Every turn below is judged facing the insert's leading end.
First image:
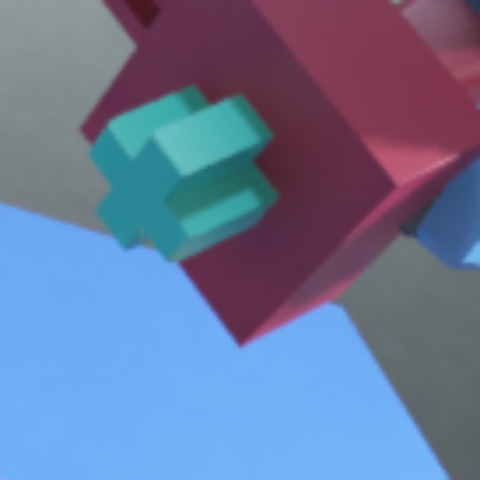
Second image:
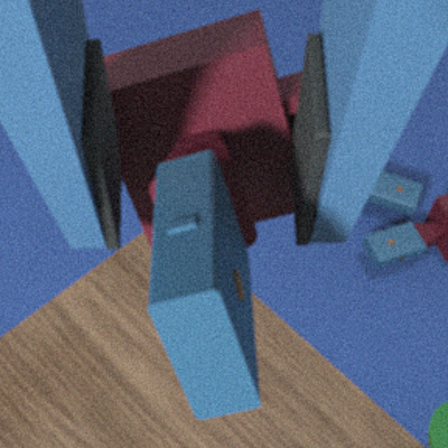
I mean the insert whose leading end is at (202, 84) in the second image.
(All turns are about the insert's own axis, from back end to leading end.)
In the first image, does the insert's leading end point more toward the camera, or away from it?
Toward
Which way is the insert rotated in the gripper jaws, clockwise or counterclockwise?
Clockwise
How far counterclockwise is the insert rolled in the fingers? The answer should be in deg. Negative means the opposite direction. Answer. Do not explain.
-16
